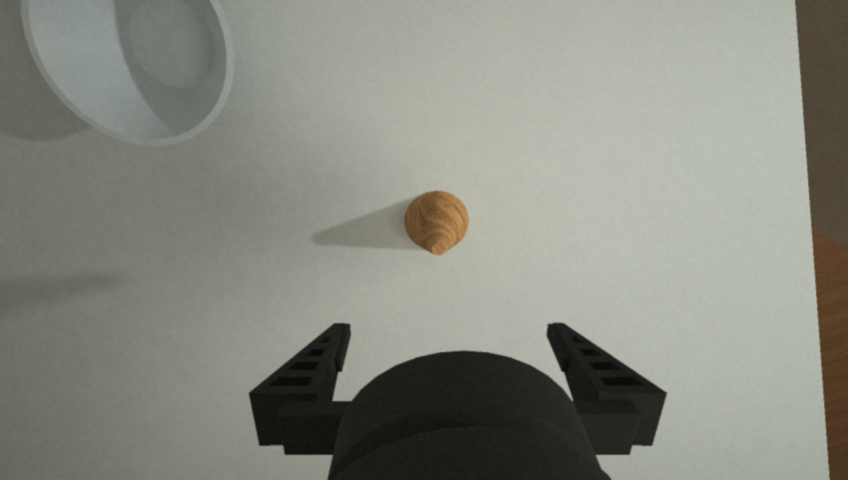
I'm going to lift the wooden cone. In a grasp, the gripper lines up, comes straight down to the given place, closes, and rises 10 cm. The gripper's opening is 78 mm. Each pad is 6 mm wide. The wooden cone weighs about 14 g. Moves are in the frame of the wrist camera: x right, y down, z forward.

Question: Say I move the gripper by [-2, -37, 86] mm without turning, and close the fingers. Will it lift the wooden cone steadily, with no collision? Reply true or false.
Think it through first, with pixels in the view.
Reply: Open fingertips: [371, 236] and [503, 236]
Their height above the table: 28 mm
Way in: clear.
The fingers overlap it by 14 mm from their tips.
Width at the pads: 18 mm
Once gripped, the pads press on it about 20° from head-on.
Weight: about 14 g
Center of mass: [437, 229], 2 mm horizontally from the middle of where it's gripped
The pads can hold that.
Answer: true

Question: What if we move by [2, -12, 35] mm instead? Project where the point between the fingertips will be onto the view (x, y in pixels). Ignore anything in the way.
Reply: [448, 288]

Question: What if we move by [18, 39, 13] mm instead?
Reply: [488, 414]
